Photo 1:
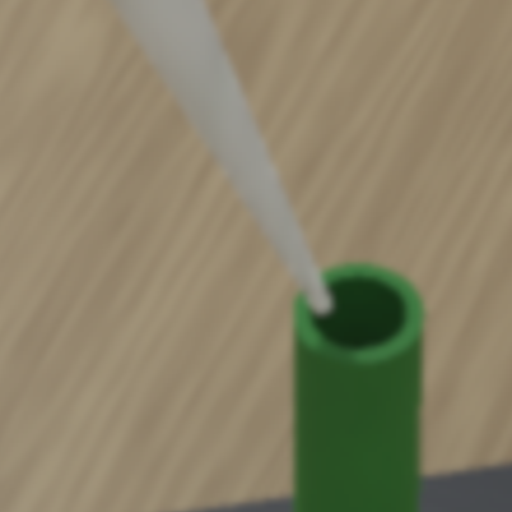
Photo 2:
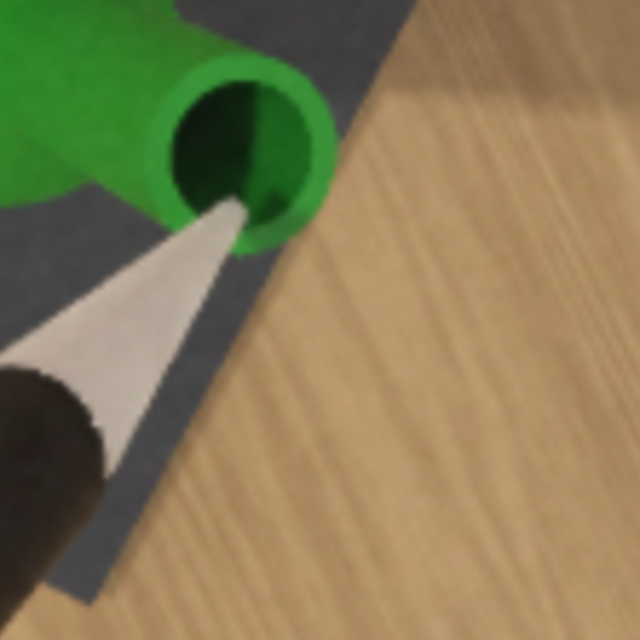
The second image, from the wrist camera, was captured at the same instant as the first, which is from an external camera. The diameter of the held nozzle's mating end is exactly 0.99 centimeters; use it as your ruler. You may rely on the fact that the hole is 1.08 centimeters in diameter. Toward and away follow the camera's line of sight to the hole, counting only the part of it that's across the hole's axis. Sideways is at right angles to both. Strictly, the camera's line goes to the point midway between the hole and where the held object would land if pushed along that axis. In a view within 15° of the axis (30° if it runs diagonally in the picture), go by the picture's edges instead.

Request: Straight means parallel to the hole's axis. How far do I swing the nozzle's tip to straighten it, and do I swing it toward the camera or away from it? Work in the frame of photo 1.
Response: 24°, away from the camera

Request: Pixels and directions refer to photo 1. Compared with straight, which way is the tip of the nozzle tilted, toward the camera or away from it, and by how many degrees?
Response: Toward the camera, 24°

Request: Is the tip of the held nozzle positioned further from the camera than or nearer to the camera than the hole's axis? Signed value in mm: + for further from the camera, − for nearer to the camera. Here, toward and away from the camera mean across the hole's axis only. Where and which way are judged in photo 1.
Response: -1

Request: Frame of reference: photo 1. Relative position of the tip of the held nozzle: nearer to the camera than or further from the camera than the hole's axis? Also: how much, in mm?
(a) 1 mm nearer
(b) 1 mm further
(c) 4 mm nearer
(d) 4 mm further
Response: a

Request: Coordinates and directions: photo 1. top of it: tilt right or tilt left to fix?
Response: right

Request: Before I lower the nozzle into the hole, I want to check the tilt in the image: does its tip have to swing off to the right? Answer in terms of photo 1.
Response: No
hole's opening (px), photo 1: x=358, y=312
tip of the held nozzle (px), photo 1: x=324, y=308
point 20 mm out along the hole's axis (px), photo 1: x=359, y=190
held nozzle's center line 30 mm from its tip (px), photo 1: x=201, y=80
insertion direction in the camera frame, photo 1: [0.00, 0.72, 0.70]
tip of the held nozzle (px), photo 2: x=232, y=213
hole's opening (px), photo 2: x=241, y=154
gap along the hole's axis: 2 mm
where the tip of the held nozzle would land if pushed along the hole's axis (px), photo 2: x=222, y=207
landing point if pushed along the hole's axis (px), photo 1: x=324, y=321

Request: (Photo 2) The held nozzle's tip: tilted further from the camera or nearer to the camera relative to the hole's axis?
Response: further

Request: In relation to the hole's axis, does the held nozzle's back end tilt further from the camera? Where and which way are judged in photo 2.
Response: no
